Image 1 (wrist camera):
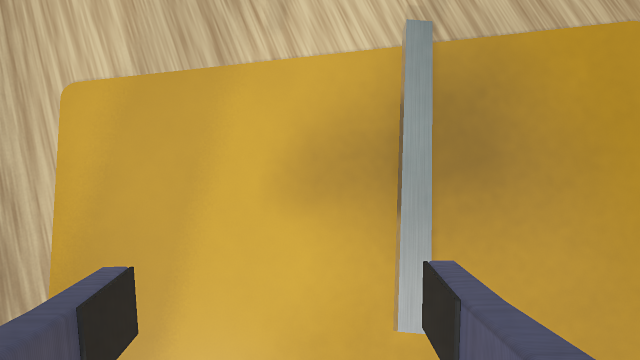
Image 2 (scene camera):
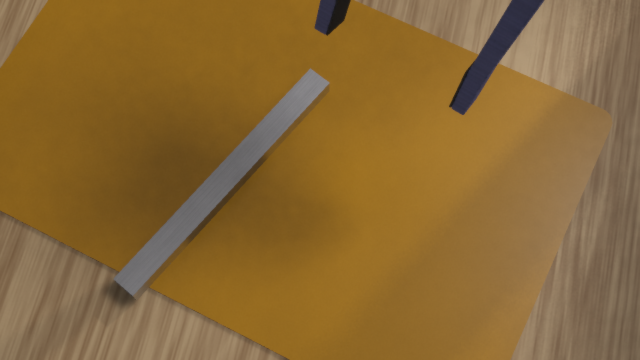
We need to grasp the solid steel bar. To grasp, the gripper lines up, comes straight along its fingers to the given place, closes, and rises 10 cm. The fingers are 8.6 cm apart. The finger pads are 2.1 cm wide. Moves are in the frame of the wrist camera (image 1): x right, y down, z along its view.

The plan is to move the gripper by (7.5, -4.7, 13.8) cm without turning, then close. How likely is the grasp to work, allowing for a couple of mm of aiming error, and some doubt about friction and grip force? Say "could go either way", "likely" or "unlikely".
likely

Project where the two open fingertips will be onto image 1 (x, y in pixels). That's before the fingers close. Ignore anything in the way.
(351, 162) and (486, 160)
